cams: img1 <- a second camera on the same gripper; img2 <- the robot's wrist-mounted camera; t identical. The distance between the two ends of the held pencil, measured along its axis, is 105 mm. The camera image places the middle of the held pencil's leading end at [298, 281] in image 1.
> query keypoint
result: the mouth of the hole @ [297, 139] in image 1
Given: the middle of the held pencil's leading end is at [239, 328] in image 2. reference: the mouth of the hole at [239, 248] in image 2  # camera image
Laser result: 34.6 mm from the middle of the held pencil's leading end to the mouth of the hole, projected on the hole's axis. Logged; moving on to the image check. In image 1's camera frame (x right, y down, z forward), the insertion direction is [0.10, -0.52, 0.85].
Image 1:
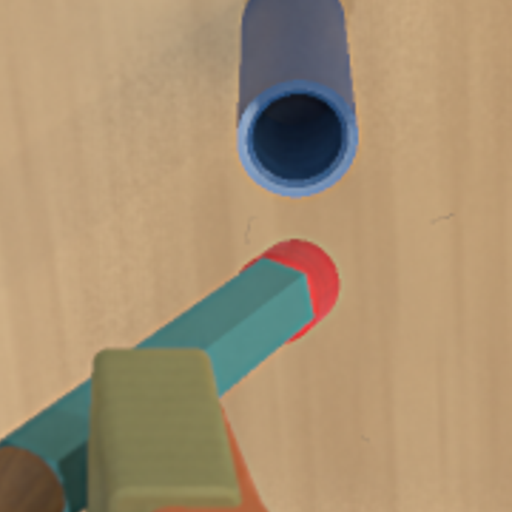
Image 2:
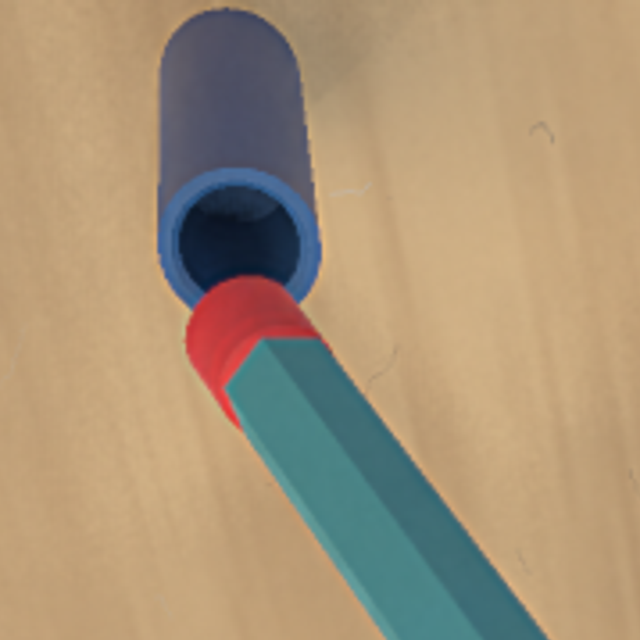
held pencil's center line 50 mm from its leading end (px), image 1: [151, 394]
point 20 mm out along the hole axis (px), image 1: [299, 192]
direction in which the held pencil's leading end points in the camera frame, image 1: [0.40, -0.35, 0.85]
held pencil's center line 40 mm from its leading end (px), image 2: [419, 576]
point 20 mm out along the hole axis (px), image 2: [244, 327]
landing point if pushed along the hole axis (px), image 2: [232, 190]
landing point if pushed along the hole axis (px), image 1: [295, 181]
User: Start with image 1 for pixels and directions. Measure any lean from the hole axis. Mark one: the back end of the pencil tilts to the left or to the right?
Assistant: left
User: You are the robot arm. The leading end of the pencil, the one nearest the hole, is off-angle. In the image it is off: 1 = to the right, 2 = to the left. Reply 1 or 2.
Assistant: 1
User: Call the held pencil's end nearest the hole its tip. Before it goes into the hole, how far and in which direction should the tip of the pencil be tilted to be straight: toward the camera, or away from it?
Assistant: 10.2° toward the camera
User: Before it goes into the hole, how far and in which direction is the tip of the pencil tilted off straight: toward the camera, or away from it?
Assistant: 10.2° away from the camera
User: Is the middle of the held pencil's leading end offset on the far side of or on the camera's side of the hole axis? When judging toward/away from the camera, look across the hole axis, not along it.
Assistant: far side
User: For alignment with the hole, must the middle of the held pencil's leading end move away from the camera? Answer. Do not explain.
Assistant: no
